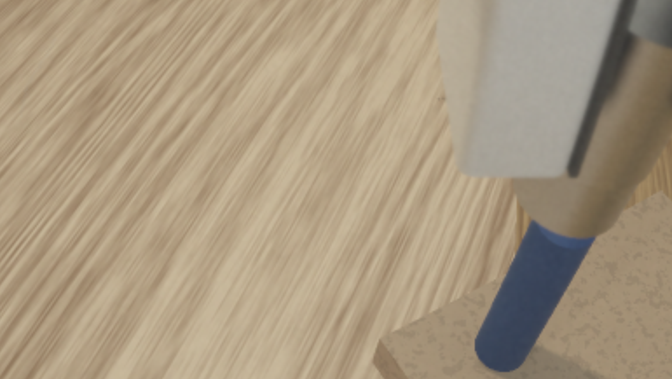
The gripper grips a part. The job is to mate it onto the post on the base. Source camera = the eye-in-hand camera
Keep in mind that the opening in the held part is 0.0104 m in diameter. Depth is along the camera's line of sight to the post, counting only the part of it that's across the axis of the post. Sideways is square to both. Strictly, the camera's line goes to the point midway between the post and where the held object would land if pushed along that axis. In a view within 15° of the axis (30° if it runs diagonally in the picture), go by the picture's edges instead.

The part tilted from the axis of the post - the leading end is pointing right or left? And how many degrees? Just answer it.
left, 1°
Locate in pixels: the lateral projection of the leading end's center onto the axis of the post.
(598, 157)
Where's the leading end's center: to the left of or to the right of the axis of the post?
left
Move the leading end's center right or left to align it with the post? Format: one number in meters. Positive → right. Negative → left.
+0.0017
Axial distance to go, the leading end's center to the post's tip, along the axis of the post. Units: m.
0.0129 m
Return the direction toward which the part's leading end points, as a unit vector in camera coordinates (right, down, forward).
[-0.10, 0.63, 0.77]
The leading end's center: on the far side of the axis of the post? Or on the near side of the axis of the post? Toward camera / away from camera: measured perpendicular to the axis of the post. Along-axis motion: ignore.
near side
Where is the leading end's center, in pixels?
(567, 192)
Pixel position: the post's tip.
(569, 217)
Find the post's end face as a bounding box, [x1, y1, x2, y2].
[543, 196, 594, 239]
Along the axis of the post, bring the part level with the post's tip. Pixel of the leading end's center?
(537, 252)
